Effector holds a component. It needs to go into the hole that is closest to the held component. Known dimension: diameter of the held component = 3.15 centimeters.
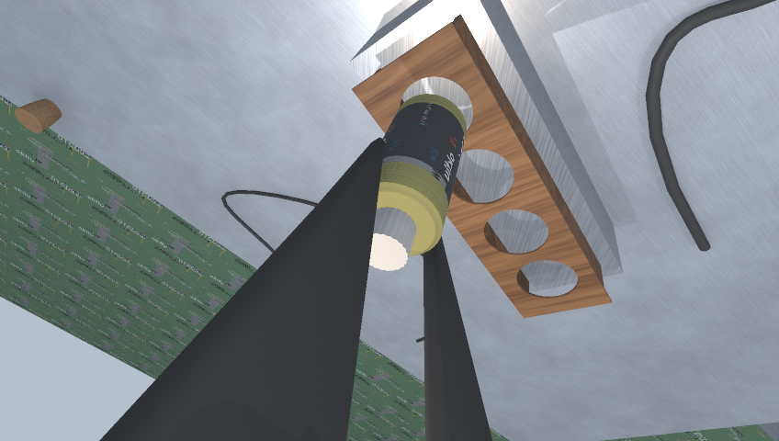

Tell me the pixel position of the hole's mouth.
(435, 113)
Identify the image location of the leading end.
(430, 126)
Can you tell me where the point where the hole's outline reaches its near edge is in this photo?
(448, 79)
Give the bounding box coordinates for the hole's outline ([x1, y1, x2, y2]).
[399, 77, 472, 145]
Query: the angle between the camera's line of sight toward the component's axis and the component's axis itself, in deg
30 degrees
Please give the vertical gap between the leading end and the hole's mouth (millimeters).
10 mm
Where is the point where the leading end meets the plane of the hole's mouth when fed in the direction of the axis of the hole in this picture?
(434, 115)
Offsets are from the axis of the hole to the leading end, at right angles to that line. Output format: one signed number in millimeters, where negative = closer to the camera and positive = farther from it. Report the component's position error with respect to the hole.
2
